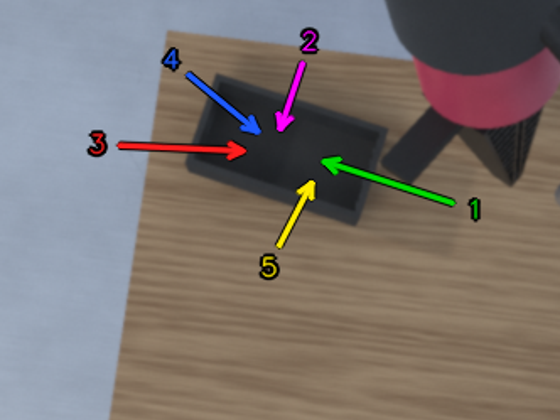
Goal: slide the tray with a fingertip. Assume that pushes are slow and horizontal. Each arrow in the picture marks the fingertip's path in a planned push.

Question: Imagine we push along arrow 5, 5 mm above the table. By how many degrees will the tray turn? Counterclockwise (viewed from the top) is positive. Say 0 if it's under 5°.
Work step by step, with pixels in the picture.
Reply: The push goes from (279, 245) to (311, 183).
In the picture, it goes mostly up.
The center of mass is at (286, 152).
The push's line passes right of the center of mass.
Pushing up, right of the center of mass, turns it counterclockwise.
Answer: 17
